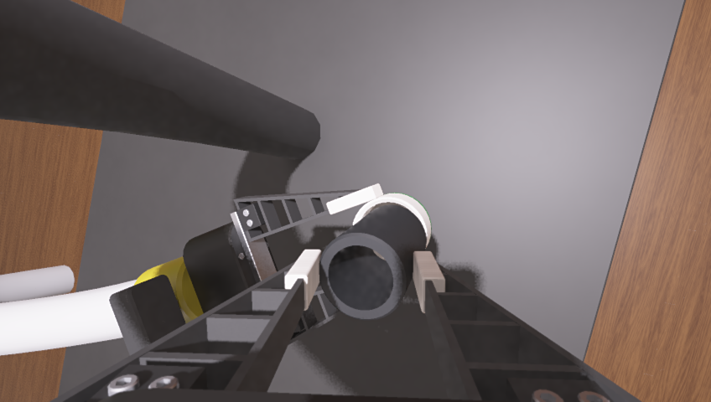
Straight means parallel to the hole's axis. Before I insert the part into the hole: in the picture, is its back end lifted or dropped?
Dropped
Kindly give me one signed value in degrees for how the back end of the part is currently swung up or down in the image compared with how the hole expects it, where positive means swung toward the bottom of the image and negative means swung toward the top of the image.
+3°
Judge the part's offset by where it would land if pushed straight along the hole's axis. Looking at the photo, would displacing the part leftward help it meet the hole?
Yes
